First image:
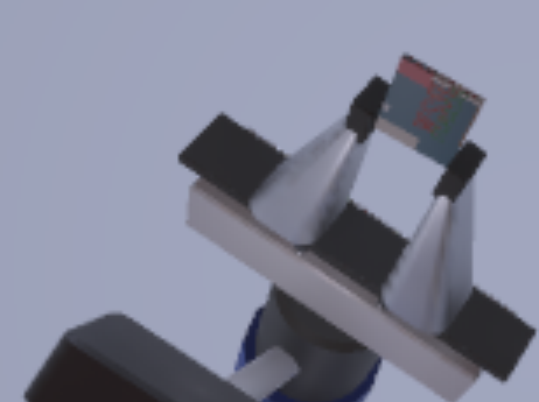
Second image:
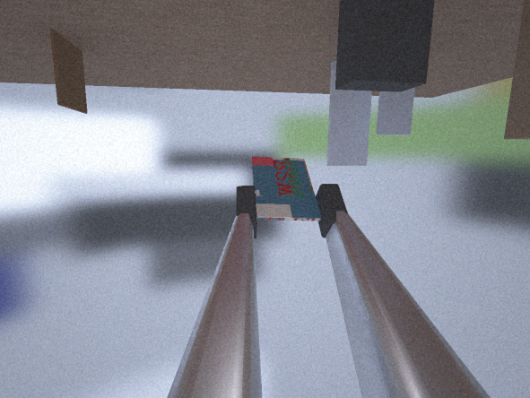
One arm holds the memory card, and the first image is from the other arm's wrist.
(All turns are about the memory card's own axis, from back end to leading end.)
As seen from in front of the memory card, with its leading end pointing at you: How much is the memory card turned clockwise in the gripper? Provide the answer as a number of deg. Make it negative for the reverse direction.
-6.4
